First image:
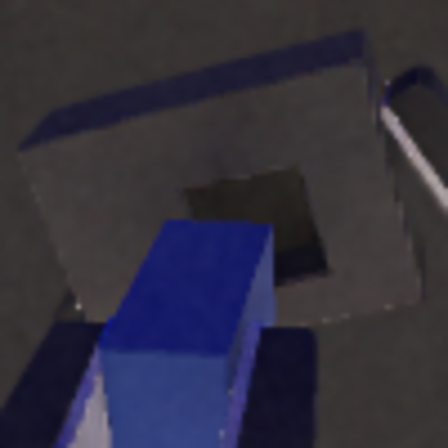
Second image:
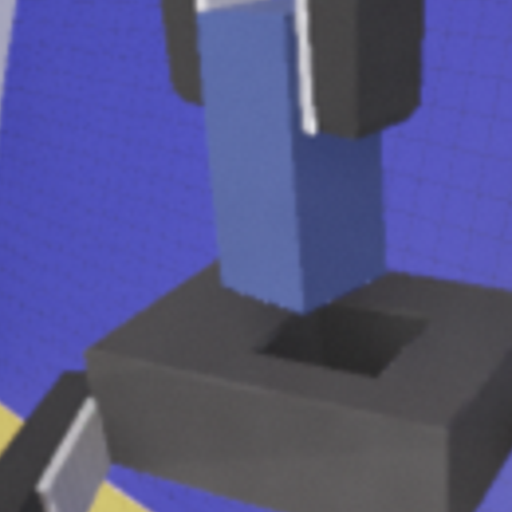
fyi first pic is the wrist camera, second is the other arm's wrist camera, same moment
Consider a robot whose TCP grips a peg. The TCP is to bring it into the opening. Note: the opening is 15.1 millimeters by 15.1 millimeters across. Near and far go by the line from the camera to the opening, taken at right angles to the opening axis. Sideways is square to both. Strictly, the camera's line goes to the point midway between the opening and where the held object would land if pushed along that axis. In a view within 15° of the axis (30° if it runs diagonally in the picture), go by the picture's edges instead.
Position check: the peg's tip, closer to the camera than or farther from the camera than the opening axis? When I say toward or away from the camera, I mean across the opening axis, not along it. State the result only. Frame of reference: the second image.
farther
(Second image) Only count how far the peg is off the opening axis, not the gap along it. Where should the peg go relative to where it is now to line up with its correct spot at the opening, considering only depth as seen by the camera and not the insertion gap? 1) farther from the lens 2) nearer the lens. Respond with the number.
2
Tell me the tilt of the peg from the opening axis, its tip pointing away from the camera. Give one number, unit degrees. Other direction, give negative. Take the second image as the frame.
-1
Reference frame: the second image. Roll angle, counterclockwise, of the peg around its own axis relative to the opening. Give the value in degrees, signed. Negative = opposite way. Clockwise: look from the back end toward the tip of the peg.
-16
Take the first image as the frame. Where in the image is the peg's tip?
[221, 269]
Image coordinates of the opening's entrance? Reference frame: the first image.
[256, 233]
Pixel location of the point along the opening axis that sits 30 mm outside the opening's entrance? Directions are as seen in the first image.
[220, 354]
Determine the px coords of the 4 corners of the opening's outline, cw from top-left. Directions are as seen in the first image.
[183, 194], [296, 166], [328, 271], [219, 295]
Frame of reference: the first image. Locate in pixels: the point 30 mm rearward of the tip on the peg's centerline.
[169, 402]
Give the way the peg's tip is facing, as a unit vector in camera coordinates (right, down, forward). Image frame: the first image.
[0.00, -0.48, 0.88]
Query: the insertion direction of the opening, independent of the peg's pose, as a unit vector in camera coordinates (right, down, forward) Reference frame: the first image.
[-0.02, -0.49, 0.87]
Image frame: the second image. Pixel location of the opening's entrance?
[343, 332]
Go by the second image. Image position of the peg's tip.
[304, 281]
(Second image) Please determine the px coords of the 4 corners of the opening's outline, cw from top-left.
[254, 350], [317, 296], [429, 316], [374, 374]
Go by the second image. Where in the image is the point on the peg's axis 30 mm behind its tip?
[287, 16]
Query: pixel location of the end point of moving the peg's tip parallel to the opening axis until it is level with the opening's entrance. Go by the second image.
[308, 330]
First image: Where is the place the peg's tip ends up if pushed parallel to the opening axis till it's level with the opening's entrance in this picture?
[228, 247]
